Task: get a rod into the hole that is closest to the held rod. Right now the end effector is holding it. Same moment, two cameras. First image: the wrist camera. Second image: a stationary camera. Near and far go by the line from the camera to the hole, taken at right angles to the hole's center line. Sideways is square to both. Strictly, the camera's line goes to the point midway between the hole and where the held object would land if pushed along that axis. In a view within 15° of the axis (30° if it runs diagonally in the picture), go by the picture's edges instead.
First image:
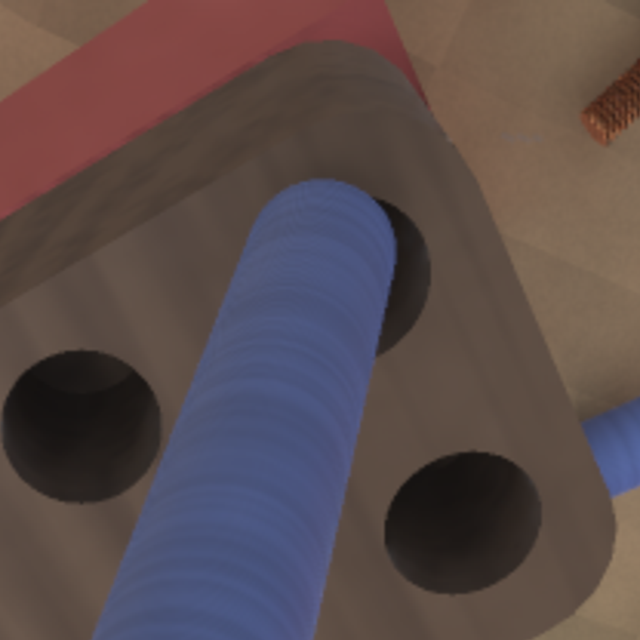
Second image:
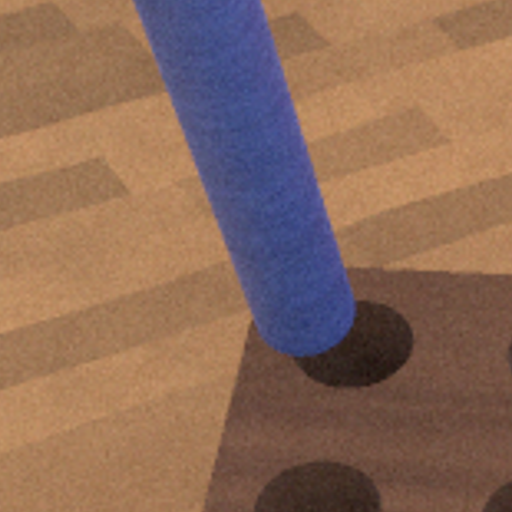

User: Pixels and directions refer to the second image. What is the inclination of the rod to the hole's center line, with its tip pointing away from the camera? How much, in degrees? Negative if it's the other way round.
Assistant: +13
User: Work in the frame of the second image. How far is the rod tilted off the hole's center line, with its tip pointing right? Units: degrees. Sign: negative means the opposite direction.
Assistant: +5
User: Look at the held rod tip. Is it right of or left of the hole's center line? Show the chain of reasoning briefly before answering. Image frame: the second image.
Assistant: Tip at (305, 312), hole at (353, 343)
Gap along the axis ≈ 5.7 mm
Pushed straight in, it lands at (310, 344)
Its miss has a component of 42.8 px left
Scale that way ≈ 8.33 px/mm
Offset = 42.8 / 8.33 = 5.1 mm
Answer: left
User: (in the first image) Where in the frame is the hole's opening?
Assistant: (345, 283)
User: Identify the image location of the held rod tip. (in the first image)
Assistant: (321, 254)
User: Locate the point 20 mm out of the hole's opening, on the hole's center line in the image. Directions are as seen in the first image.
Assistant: (378, 367)
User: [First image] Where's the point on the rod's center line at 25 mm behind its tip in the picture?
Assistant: (278, 394)
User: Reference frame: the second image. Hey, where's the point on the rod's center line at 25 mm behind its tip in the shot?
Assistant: (267, 201)
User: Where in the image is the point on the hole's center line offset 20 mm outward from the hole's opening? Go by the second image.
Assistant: (337, 226)
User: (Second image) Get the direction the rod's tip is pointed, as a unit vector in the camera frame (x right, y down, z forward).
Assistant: [0.03, 0.49, 0.87]
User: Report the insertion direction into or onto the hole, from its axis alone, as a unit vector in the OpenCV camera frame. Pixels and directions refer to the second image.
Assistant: [-0.02, 0.69, 0.73]
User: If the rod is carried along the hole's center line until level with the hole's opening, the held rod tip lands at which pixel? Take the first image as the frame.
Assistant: (313, 233)
